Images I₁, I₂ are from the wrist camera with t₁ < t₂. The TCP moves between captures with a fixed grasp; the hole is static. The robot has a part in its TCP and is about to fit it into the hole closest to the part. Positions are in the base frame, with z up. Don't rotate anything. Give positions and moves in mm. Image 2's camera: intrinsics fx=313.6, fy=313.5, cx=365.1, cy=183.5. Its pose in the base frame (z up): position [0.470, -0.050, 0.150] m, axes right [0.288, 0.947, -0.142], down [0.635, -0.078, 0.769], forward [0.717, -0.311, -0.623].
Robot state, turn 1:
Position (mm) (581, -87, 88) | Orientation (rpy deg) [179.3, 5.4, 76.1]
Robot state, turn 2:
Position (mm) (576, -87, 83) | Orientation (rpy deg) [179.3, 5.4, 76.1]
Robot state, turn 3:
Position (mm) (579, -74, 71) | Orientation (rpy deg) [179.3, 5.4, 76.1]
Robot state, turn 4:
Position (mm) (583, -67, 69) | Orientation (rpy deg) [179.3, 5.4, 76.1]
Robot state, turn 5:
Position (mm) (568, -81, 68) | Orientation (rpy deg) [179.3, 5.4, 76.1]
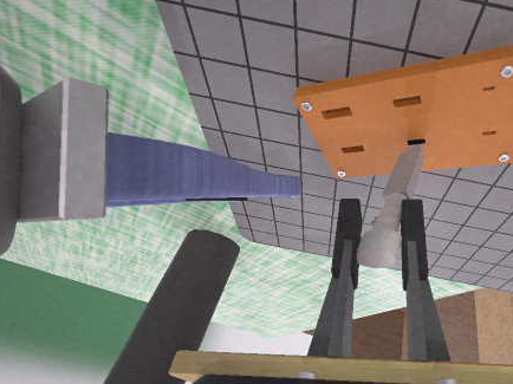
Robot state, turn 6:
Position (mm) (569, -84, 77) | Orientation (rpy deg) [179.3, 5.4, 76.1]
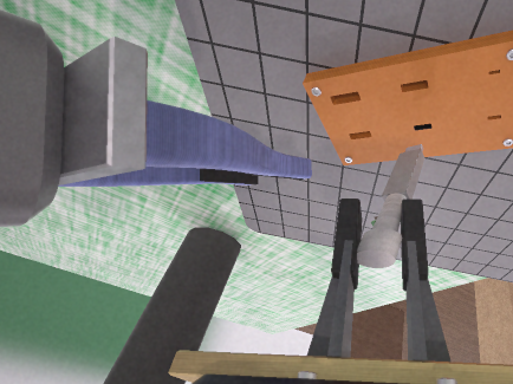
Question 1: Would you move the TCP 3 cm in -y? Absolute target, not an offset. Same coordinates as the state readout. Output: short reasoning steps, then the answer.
Now at (569, -84, 77)
Move by (0, -30, 0)
x: 569 + 0 = 569
y: -84 - 30 = -114
z: 77 + 0 = 77
Final answer: (569, -114, 77)

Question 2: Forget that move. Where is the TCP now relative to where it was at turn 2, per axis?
(-7, 3, -6)
